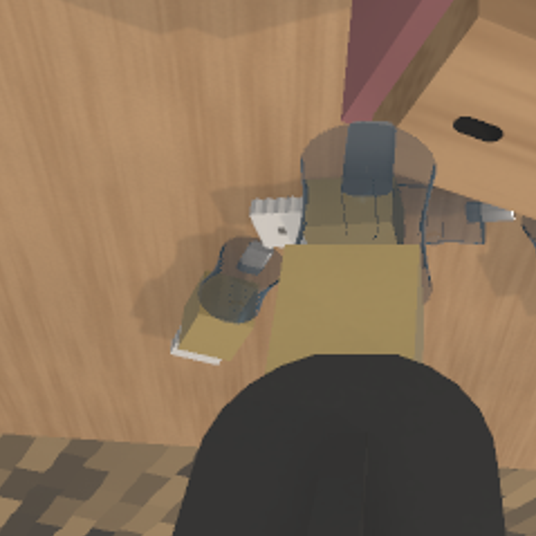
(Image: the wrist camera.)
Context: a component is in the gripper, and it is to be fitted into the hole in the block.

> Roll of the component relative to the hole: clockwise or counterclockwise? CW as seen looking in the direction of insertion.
Counterclockwise
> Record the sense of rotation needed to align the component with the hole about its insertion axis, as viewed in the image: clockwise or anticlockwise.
clockwise
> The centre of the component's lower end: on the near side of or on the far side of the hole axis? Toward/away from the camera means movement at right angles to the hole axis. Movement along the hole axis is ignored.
Near side
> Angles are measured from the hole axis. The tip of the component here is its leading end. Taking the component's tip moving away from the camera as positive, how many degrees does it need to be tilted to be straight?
-10°
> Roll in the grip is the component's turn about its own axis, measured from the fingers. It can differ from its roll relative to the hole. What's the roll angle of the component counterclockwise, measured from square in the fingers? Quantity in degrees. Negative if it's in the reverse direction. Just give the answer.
0
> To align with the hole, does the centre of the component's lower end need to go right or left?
Right
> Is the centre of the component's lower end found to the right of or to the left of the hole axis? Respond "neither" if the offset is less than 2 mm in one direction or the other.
Left
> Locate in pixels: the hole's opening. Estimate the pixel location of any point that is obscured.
(478, 129)
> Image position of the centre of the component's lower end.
(372, 128)
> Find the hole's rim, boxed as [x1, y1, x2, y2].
[453, 116, 503, 142]
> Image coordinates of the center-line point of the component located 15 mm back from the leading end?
(362, 227)
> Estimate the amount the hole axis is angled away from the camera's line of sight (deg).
50
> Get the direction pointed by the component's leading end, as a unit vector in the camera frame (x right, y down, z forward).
[0.00, -0.76, 0.66]
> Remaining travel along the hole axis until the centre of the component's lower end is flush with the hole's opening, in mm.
2 mm
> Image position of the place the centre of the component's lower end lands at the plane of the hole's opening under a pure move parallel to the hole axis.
(373, 112)
